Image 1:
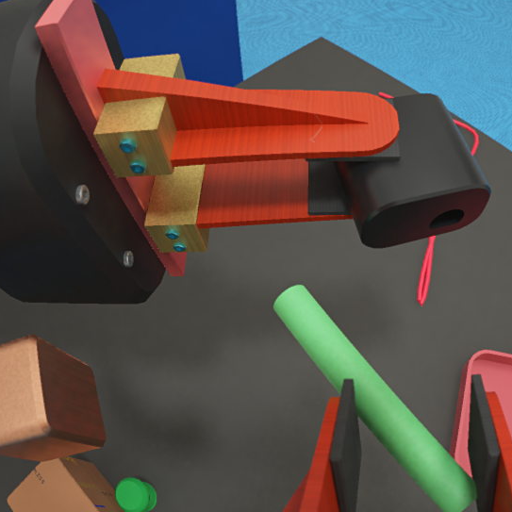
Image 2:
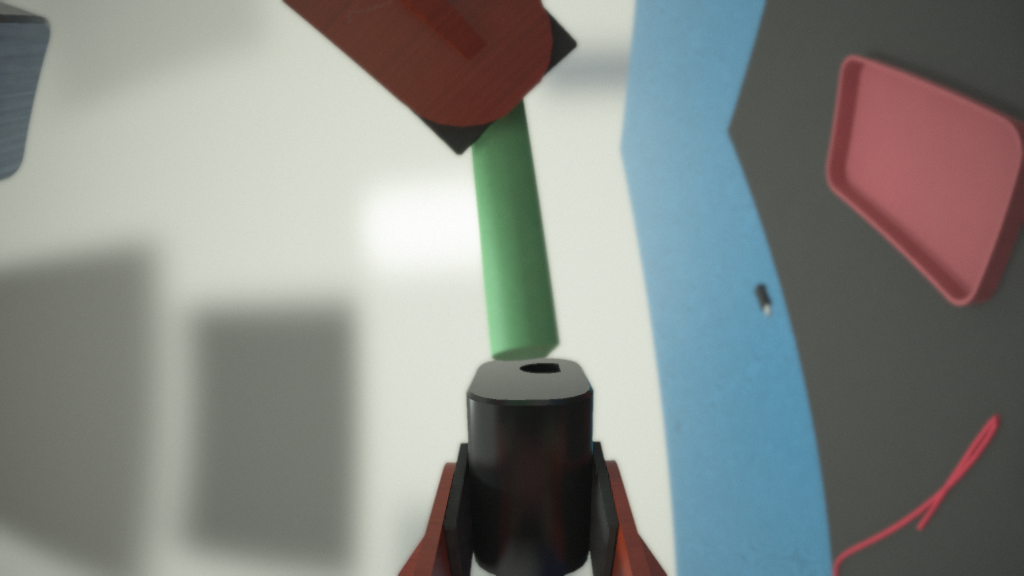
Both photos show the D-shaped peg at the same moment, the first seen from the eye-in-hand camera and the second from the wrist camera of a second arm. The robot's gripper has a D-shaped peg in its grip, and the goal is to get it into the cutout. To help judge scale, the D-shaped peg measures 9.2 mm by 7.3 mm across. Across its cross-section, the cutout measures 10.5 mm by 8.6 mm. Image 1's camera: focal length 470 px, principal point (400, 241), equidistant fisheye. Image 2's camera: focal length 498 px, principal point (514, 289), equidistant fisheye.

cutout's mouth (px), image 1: (446, 220)
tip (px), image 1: (289, 298)
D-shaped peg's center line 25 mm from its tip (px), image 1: (353, 377)
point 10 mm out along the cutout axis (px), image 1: (460, 250)
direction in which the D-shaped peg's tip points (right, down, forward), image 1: [-0.65, -0.65, 0.39]
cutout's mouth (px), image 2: (544, 367)
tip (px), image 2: (531, 353)
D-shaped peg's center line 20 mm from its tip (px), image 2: (511, 197)
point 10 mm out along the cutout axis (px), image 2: (543, 321)
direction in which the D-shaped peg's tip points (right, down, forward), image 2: [0.11, 0.95, -0.30]
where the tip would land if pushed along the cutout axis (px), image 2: (532, 451)
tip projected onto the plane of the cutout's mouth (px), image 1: (278, 255)
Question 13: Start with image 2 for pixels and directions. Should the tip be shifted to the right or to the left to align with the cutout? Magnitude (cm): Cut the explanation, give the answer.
right, 0.2 cm
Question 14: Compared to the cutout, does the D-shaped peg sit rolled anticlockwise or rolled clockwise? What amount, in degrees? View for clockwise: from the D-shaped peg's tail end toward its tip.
anticlockwise, 10 degrees
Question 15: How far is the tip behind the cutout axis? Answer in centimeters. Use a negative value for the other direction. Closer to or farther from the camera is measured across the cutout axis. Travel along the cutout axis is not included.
-4.7
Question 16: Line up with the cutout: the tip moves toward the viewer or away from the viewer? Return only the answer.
away
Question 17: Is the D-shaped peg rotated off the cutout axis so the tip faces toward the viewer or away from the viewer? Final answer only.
toward
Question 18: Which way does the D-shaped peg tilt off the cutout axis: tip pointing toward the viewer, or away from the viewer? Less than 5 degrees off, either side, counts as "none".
toward
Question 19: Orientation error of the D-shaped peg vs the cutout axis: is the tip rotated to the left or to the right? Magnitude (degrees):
right, 6 degrees
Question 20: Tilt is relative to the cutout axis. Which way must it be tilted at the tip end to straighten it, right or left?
left
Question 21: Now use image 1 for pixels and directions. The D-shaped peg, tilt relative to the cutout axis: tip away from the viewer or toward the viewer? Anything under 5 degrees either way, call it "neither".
neither
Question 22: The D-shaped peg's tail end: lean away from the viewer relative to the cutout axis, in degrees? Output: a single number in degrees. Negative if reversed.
-1
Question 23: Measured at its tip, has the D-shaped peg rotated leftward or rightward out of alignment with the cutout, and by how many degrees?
Leftward, 21°
